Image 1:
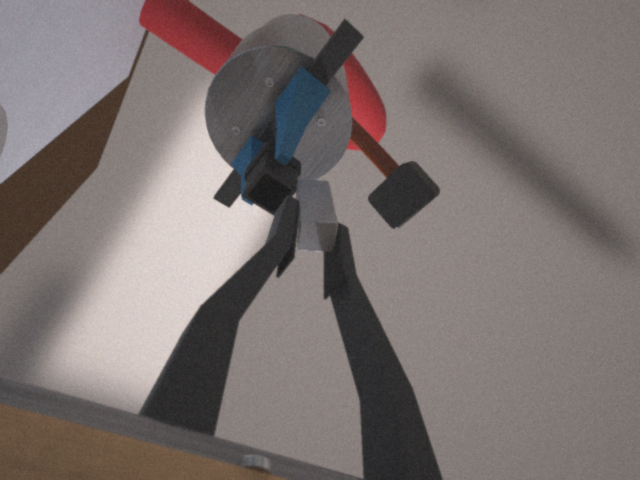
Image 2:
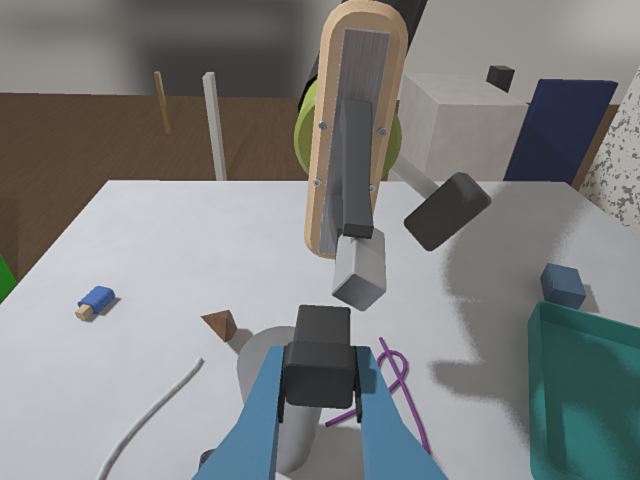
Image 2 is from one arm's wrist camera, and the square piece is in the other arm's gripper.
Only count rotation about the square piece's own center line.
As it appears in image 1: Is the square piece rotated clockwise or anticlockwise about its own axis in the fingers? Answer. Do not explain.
anticlockwise
